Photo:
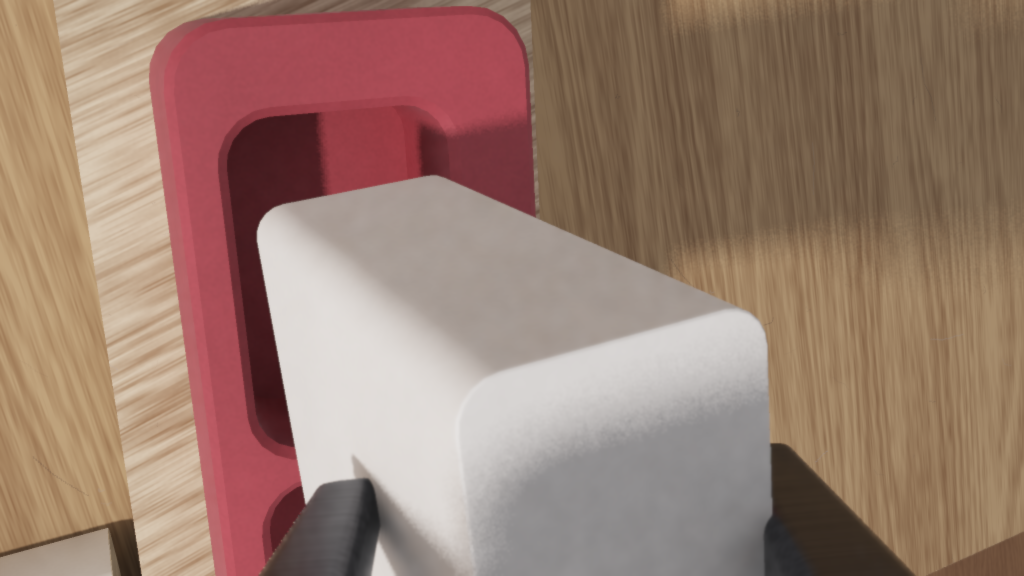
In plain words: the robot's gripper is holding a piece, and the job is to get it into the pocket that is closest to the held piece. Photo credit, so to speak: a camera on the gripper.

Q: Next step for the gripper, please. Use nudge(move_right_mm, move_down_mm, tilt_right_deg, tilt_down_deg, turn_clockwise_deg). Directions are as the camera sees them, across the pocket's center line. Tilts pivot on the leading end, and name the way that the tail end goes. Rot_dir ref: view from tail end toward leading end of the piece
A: nudge(1.9, -5.3, -3, -2, 4)
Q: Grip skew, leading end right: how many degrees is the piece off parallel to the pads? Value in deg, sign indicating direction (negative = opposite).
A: -24
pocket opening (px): (354, 281)
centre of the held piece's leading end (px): (381, 351)
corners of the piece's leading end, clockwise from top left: (251, 210), (455, 170), (491, 471), (310, 528)
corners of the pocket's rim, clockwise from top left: (222, 121), (448, 102), (468, 418), (262, 458)
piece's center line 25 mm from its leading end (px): (443, 411)
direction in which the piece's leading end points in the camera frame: [-0.42, -0.25, 0.87]
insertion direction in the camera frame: [-0.37, -0.22, 0.90]
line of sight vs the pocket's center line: 19°
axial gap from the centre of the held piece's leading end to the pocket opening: 22.8 mm
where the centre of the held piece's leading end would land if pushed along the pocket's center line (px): (344, 313)
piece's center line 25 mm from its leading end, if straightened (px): (434, 406)
